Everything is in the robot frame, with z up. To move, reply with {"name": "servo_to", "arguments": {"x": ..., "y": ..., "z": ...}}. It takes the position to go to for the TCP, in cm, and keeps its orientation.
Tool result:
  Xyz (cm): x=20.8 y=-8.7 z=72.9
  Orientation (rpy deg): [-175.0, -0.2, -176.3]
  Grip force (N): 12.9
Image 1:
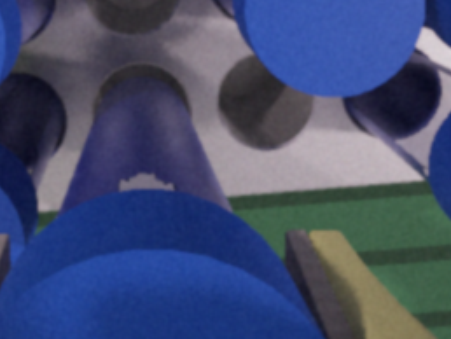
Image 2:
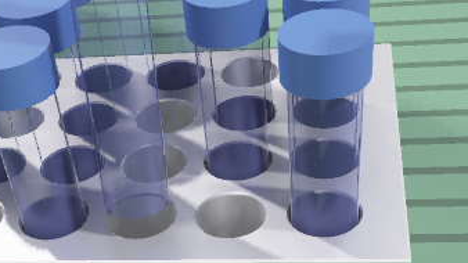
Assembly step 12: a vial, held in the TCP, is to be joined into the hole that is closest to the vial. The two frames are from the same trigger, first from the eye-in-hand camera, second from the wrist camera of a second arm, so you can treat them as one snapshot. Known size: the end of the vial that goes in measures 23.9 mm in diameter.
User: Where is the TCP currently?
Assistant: x=20.8 y=-8.7 z=72.9
